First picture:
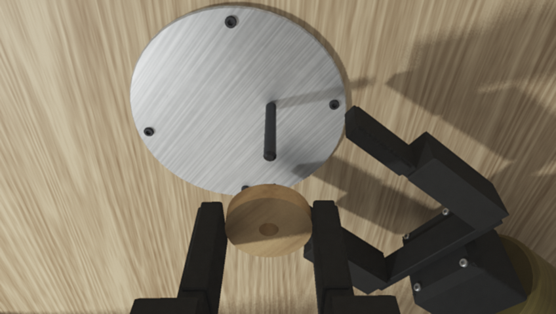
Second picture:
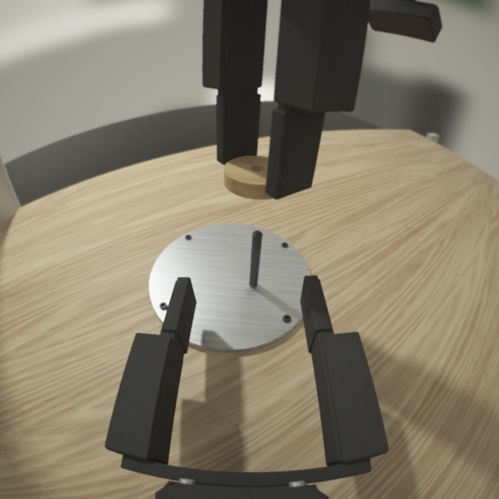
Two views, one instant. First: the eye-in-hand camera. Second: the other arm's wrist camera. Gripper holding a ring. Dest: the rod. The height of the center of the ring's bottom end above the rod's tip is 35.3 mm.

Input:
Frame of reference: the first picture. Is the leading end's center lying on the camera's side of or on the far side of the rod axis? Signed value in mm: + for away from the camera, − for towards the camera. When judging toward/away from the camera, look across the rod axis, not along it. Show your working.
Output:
The first picture: leading end at (269, 214), rod at (269, 158)
The second picture: leading end at (257, 182), rod at (257, 232)
Let g be the gap along the axis, d the offset away from the first picture's camera, and s the offset to the right in the first picture
s ≈ 0.2 mm
In the first picture it looks 23.8 mm out along the axis: 0.6 g + 0.8 d = 23.8
In the second picture it looks 26.1 mm out along the axis: 0.78 g - 0.39 d - 0.5 s = 26.1
Solving: g = 35.2 mm, d = 3.3 mm
So: 3.3
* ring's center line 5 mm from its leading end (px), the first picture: (268, 223)
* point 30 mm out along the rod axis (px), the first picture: (268, 200)
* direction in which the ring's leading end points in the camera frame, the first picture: [-0.01, -0.60, 0.80]
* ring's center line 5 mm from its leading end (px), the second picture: (257, 174)
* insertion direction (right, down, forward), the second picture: [-0.05, 0.73, 0.68]
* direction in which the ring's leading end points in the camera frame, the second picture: [-0.05, 0.73, 0.68]
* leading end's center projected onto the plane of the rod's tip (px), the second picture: (253, 233)
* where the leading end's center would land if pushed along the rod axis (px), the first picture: (270, 163)
